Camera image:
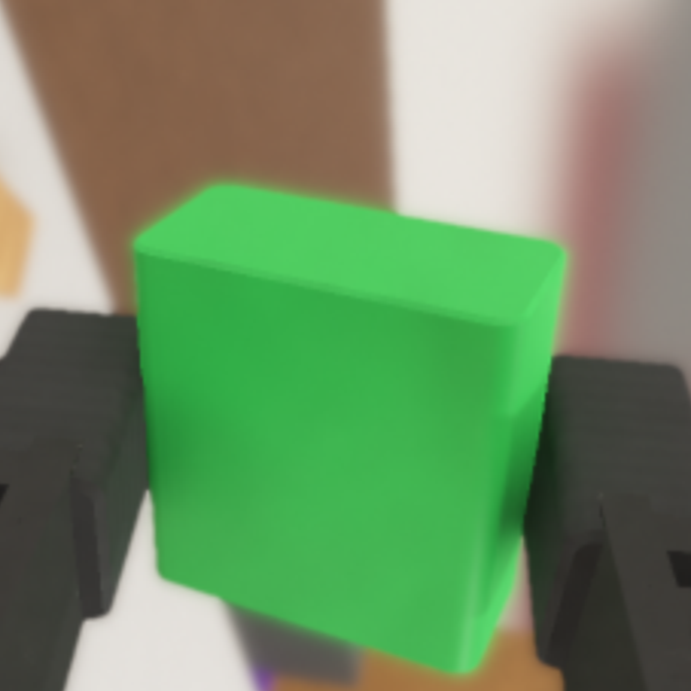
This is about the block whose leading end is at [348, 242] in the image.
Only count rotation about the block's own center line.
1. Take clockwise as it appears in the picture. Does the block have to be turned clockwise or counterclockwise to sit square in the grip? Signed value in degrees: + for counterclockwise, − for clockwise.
+19
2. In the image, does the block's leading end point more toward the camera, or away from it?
Toward
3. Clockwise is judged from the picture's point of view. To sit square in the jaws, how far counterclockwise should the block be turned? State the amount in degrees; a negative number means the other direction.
+19
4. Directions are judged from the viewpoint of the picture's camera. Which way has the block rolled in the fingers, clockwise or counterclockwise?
Clockwise
